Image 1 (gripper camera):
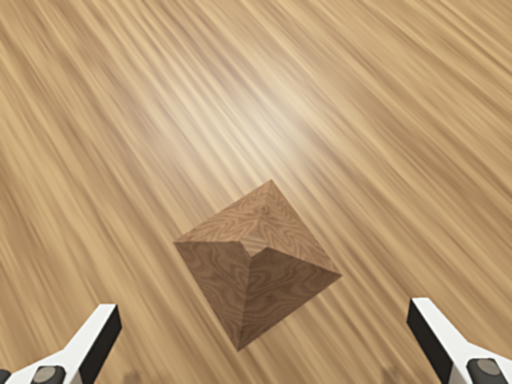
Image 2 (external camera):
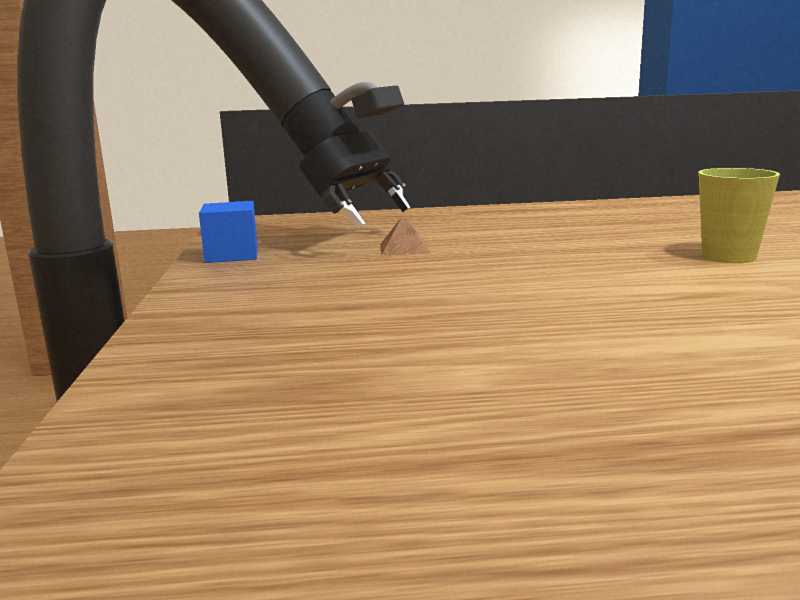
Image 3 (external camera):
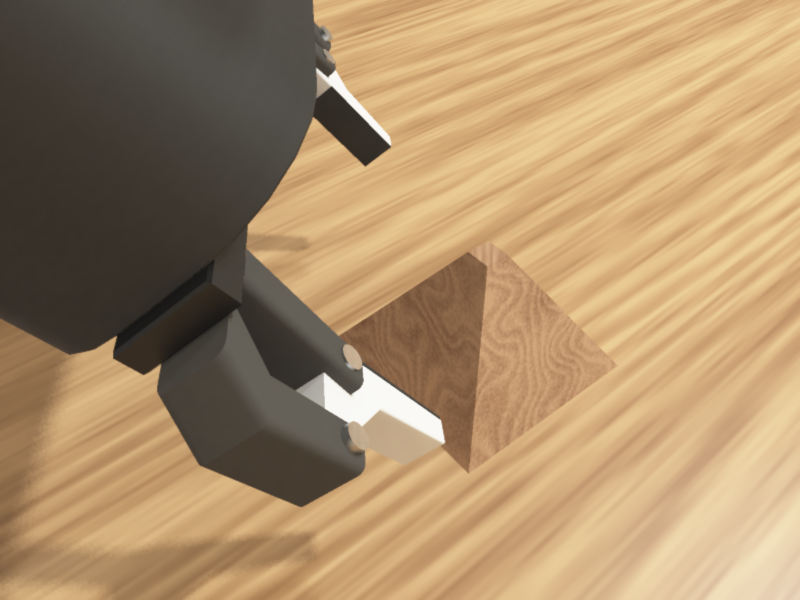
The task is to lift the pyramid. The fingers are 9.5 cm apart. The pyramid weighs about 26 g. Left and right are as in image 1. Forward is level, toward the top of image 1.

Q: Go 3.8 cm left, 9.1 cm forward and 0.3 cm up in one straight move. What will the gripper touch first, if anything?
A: Nothing
